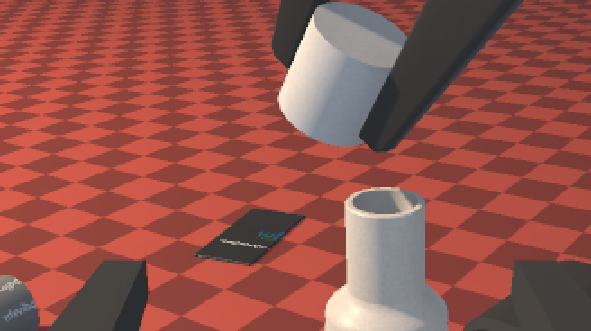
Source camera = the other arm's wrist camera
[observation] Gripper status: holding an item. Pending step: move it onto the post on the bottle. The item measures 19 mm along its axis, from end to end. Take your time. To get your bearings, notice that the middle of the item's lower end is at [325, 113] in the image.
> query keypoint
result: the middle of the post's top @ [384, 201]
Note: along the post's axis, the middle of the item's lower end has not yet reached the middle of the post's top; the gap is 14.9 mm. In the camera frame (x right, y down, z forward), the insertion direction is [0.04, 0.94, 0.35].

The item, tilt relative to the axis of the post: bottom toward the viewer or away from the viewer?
Away
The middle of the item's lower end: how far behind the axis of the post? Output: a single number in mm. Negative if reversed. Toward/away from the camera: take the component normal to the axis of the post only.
9.8
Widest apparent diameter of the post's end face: 80 px
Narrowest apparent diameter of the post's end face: 30 px
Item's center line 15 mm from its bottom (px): [354, 52]
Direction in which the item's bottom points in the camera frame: [-0.35, 0.71, 0.61]
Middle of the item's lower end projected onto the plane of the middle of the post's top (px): [328, 184]
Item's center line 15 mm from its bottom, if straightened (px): [323, 38]
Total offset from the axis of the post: 14.8 mm
